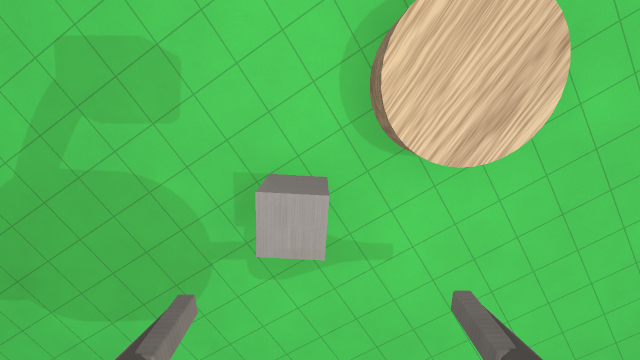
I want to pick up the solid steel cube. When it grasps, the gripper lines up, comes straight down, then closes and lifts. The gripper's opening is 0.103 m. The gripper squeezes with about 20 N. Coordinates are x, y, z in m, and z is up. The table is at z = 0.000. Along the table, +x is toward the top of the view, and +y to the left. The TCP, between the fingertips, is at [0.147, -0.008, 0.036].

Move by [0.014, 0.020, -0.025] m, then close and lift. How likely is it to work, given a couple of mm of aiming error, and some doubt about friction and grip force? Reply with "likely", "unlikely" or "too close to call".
too close to call

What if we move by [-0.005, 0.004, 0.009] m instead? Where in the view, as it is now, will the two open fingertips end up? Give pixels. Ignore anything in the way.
[176, 333] and [449, 329]

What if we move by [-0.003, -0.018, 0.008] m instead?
[234, 326] and [507, 323]
